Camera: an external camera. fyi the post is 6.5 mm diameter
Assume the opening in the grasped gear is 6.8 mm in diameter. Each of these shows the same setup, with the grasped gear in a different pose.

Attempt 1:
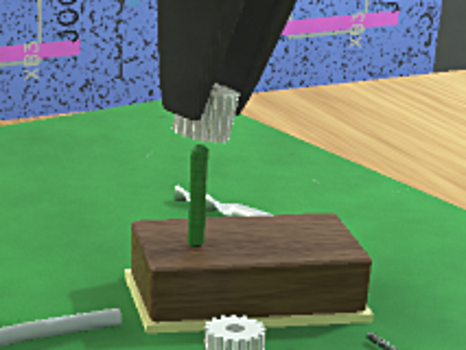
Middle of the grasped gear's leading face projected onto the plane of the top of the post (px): [200, 143]

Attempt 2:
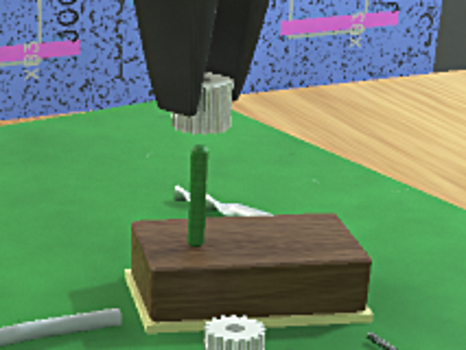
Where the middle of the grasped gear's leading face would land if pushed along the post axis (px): [200, 146]

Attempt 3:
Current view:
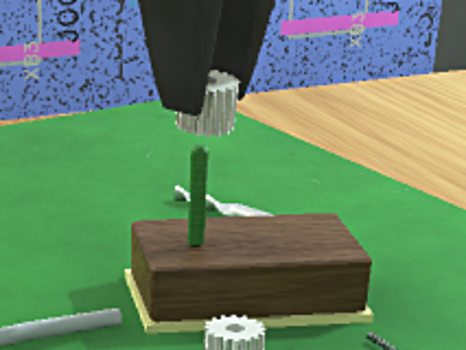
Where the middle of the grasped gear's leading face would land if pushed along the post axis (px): [203, 147]

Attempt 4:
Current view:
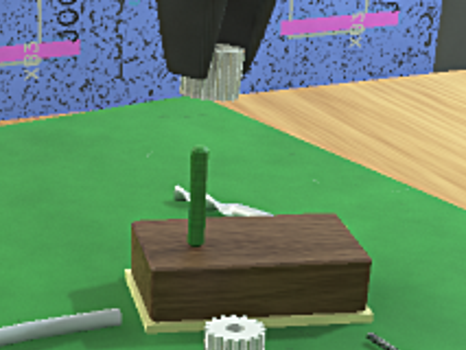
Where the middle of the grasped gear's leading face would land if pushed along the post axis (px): [206, 148]

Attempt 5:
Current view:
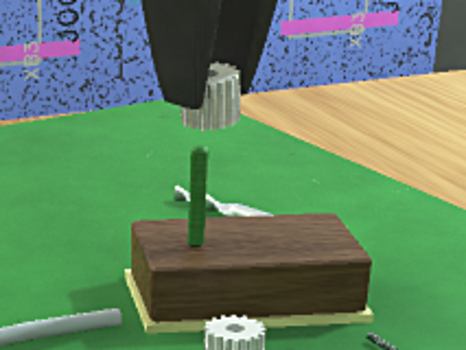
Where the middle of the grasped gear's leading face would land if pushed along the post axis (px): [209, 148]

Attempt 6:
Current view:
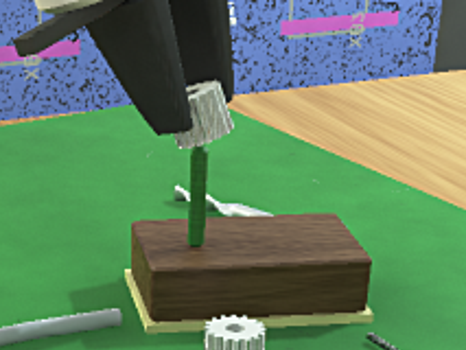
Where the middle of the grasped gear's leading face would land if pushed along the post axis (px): [205, 150]

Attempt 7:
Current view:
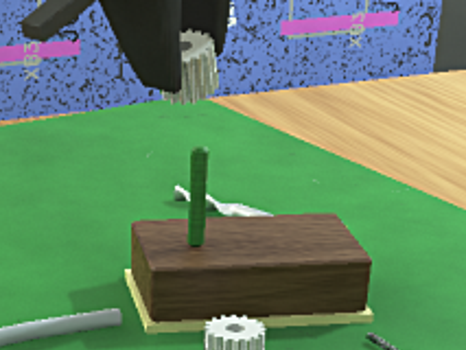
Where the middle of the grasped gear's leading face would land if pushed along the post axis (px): [187, 146]

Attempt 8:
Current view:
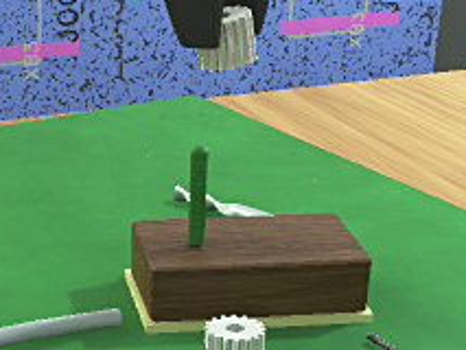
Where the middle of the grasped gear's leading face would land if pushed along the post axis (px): [224, 134]
